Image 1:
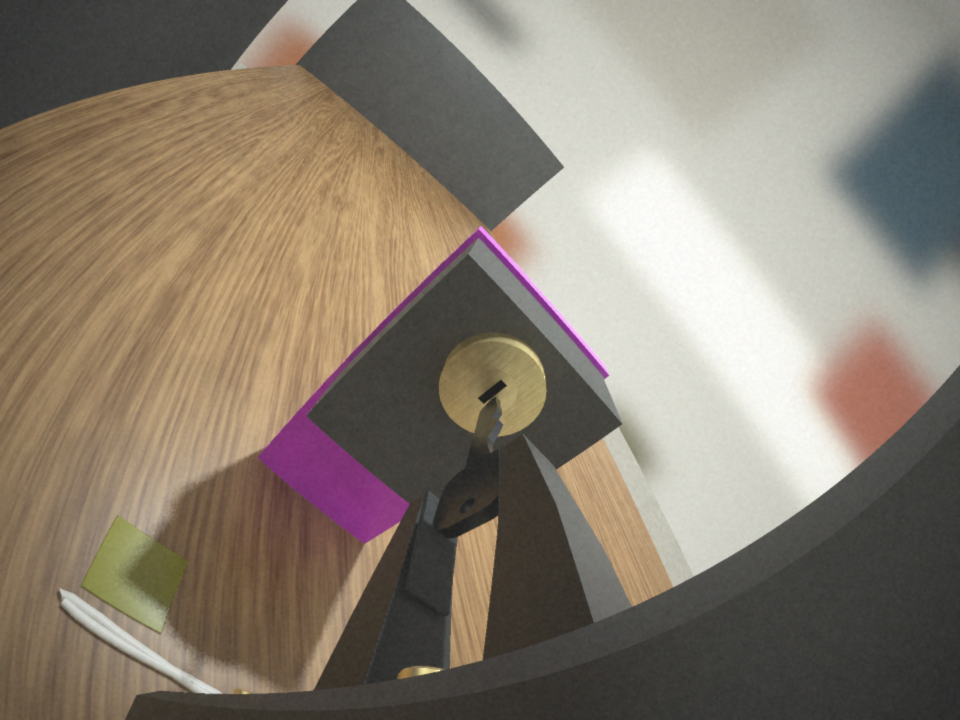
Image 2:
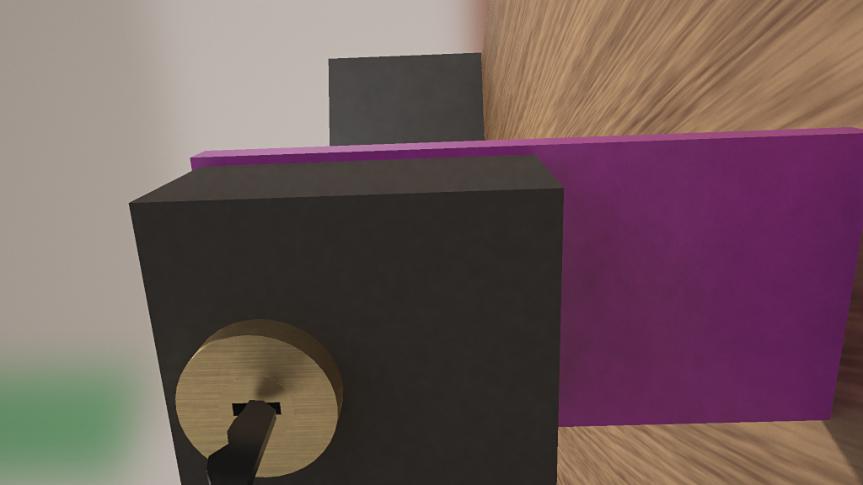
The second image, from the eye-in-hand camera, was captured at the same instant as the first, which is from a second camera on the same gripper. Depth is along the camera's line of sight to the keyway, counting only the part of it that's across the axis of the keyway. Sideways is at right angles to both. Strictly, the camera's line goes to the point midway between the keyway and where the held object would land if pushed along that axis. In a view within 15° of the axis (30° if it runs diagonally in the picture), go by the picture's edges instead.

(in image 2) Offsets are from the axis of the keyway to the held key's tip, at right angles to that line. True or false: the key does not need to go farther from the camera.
False
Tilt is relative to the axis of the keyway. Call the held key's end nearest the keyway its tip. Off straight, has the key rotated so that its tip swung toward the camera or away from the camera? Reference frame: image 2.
Toward the camera
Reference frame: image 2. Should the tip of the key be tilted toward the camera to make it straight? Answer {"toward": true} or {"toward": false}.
{"toward": false}
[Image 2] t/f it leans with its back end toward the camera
false
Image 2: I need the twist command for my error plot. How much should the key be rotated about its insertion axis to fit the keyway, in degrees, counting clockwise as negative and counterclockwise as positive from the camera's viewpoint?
3°
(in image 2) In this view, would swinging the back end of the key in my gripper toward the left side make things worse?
No
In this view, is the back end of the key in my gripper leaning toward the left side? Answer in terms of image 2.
No
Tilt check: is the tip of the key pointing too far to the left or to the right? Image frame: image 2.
left
